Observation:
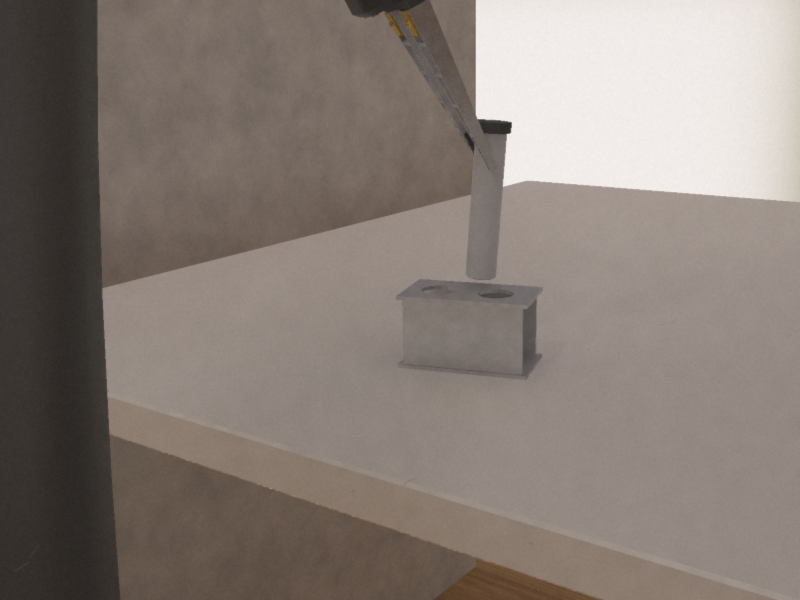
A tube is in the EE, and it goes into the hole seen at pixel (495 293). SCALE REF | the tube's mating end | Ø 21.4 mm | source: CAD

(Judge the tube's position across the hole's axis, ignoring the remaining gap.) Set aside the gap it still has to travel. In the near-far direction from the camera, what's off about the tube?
It's too far from the camera.

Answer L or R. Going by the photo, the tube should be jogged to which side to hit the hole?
R

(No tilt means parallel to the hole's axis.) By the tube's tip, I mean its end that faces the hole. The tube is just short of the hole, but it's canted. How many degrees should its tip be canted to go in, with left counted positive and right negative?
-4°
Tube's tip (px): (480, 276)
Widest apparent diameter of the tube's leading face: 27 px
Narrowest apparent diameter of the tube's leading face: 6 px
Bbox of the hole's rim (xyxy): [477, 289, 513, 298]
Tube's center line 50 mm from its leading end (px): (485, 205)
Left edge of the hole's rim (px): (477, 293)
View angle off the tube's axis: 76 deg
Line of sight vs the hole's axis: 75 deg
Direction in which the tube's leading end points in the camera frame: [-0.05, 0.96, 0.26]
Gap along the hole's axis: 4 mm
